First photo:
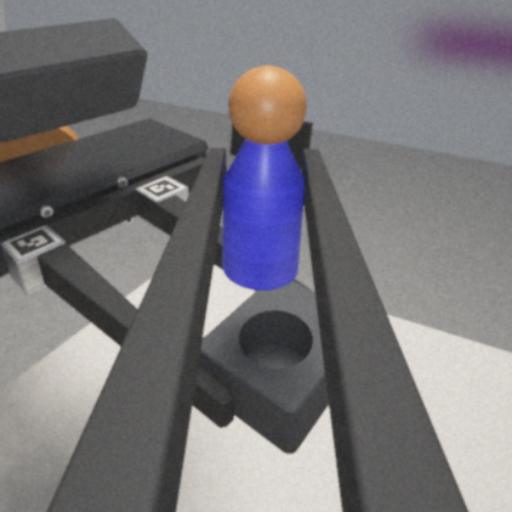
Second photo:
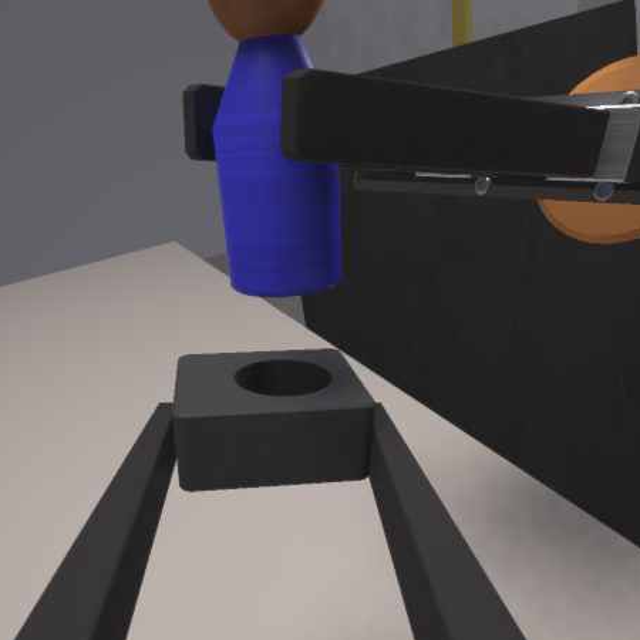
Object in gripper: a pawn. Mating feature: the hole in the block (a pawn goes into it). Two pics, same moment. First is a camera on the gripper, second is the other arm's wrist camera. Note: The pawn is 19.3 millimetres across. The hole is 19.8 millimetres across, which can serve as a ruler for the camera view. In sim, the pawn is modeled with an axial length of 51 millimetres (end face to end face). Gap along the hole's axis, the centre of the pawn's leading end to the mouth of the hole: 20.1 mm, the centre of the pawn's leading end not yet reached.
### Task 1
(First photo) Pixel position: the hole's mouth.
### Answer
[275, 337]

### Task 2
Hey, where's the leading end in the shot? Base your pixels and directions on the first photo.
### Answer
[260, 268]

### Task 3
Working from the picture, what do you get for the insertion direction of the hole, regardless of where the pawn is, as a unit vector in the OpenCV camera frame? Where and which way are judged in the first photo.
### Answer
[-0.02, 0.89, 0.45]

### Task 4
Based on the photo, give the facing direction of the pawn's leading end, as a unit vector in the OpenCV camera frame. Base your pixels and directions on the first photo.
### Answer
[-0.04, 0.93, 0.37]

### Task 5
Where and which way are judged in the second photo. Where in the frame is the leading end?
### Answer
[285, 282]

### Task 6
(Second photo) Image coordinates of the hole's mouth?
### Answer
[282, 376]

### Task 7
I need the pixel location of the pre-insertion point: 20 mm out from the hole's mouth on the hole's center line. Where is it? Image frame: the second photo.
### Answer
[283, 276]

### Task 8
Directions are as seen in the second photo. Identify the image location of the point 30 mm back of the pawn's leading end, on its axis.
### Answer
[272, 80]

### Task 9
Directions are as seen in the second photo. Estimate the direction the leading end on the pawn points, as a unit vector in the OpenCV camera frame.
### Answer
[0.08, 0.87, 0.49]

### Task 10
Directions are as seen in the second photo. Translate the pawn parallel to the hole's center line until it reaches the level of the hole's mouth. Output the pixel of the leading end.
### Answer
[284, 387]

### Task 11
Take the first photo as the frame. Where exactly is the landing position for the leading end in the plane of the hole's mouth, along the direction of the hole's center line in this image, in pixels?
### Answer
[259, 326]

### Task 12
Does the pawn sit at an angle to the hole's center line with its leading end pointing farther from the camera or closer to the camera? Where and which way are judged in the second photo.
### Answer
farther

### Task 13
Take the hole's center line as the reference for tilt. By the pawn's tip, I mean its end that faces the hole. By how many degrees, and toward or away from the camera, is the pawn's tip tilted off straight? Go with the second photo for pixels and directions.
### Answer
2 degrees, away from the camera.

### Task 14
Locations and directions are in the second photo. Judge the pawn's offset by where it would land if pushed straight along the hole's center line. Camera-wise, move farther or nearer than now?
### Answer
Farther

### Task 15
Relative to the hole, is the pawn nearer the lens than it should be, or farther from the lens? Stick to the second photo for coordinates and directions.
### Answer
Nearer

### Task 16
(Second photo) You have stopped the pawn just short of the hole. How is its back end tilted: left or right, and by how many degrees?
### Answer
Left, 4°

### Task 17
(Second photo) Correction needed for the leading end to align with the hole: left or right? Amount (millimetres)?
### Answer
left, 0.4 mm

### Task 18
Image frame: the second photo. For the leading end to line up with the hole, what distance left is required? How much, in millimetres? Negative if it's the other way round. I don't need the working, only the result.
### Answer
0.4

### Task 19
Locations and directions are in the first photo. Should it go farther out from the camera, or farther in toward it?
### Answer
Farther in toward the camera, 3.8 mm.
